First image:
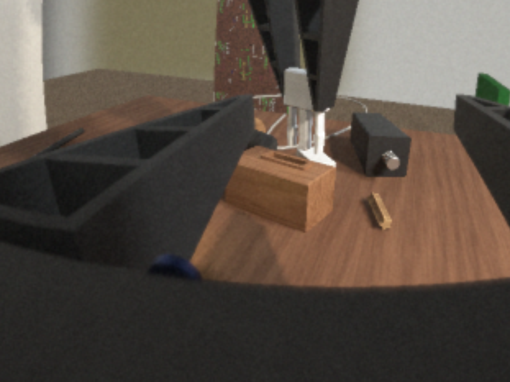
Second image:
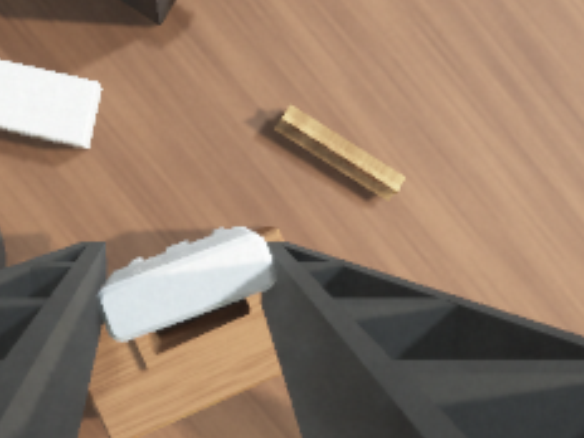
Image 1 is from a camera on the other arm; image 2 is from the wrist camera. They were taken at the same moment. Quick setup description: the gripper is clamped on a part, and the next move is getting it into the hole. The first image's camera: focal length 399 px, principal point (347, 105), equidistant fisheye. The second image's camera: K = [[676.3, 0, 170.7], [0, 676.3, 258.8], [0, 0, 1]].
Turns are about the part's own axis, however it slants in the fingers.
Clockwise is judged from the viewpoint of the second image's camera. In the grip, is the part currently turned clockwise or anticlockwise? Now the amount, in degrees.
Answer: 20° anticlockwise
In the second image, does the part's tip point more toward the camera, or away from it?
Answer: Away
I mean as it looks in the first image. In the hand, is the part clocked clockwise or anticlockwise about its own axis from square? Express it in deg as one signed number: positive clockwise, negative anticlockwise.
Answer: -20
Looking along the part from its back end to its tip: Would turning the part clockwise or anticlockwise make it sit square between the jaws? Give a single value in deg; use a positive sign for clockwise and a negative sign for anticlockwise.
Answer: 20
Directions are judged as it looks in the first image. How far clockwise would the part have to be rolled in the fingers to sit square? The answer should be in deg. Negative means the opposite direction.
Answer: 20
